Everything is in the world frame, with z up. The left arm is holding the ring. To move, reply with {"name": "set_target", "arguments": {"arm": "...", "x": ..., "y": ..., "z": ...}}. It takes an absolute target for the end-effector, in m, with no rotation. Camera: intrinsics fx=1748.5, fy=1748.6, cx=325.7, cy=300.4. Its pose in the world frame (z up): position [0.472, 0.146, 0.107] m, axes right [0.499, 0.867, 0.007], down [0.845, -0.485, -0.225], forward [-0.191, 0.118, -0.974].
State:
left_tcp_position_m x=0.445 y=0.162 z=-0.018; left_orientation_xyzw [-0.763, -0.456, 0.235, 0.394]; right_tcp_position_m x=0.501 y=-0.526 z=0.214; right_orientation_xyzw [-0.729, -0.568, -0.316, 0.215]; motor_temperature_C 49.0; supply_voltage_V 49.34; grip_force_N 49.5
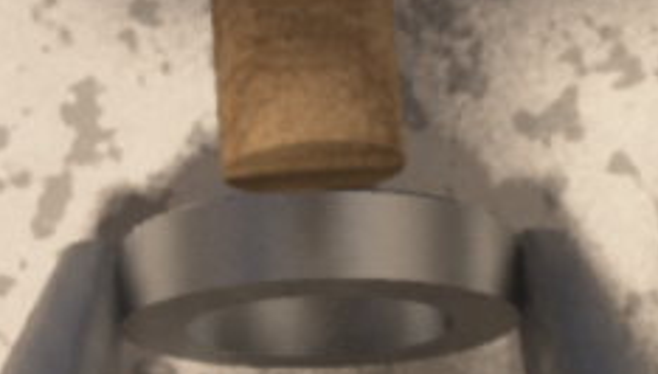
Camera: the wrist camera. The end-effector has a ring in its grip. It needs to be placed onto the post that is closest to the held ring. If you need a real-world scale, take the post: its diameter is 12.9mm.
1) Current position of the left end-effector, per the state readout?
x=0.445 y=0.162 z=-0.018
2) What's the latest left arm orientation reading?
[-0.763, -0.456, 0.235, 0.394]
